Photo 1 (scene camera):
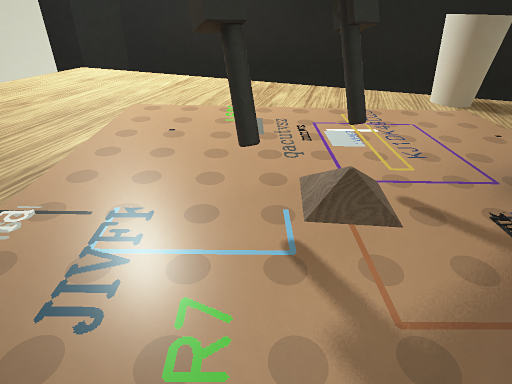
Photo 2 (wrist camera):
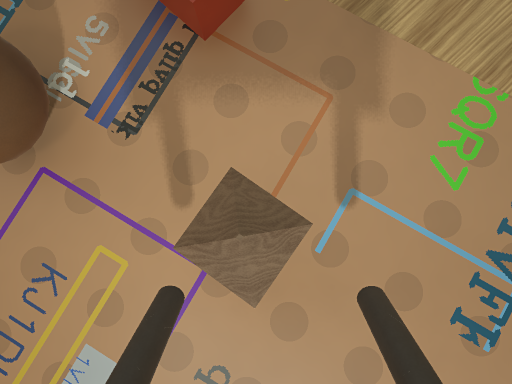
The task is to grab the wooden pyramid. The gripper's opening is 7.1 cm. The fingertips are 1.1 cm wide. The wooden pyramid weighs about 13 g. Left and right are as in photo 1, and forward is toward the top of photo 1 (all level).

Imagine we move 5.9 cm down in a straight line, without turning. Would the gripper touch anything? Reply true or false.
true
